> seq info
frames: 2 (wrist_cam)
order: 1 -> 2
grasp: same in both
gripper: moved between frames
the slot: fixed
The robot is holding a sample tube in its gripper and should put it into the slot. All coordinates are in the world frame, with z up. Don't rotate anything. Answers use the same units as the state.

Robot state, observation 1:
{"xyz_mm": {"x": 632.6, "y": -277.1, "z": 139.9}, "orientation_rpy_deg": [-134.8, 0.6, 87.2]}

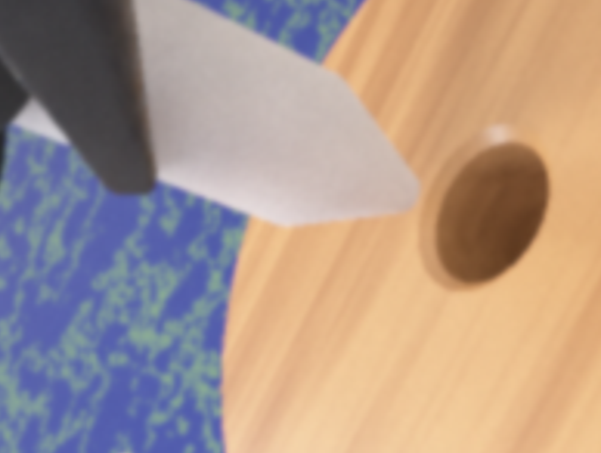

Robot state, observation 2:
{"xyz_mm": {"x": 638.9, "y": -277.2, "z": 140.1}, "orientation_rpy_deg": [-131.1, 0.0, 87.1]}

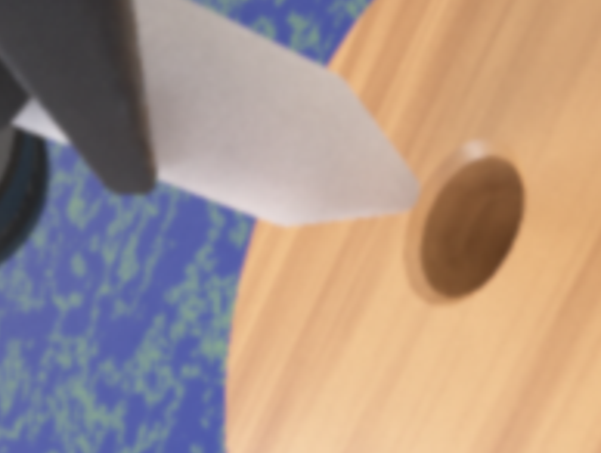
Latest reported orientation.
[-131.1, 0.0, 87.1]
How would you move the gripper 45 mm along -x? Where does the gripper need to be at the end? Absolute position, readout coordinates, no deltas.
{"x": 593.9, "y": -277.2, "z": 140.1}
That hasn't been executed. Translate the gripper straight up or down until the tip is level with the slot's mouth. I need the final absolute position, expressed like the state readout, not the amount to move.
{"x": 638.9, "y": -277.2, "z": 132.0}
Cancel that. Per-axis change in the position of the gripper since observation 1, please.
{"x": 6.3, "y": -0.1, "z": 0.2}
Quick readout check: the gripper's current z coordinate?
140.1 mm
